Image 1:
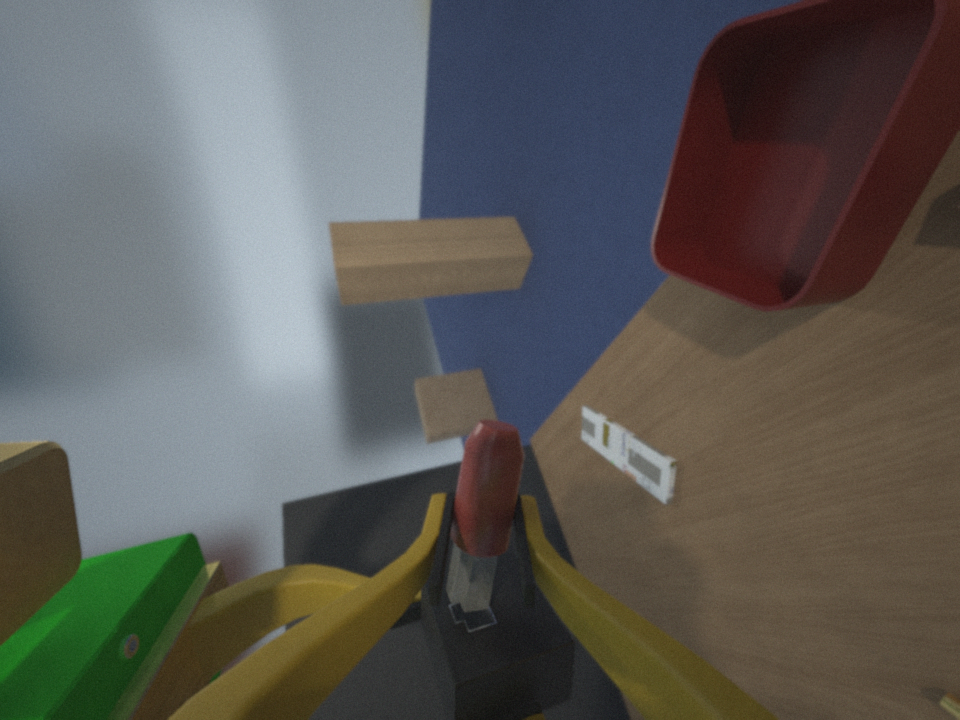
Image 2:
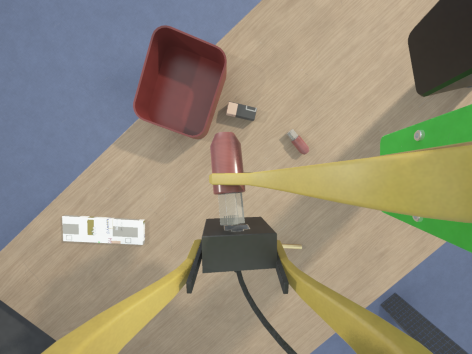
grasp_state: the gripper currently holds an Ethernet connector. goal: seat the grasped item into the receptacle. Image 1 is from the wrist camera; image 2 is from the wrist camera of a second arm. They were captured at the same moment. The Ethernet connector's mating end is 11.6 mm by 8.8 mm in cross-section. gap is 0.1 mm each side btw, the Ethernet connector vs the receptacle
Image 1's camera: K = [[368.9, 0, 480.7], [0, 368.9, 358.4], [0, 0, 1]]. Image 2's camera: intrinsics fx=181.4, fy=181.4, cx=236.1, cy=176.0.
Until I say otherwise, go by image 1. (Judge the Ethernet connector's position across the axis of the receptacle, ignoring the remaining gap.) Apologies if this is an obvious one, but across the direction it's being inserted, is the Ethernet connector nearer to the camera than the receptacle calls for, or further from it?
further

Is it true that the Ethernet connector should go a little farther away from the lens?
No

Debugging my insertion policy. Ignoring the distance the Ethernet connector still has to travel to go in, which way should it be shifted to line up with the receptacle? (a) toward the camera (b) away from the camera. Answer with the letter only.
a

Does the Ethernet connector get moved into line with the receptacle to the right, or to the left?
right

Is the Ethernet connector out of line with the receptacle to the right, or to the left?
left

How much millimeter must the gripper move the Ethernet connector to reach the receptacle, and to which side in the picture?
2 mm to the right

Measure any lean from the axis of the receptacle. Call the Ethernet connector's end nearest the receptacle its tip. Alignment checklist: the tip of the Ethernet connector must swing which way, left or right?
right

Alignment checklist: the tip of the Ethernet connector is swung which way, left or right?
left

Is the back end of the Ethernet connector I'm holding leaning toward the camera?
No.
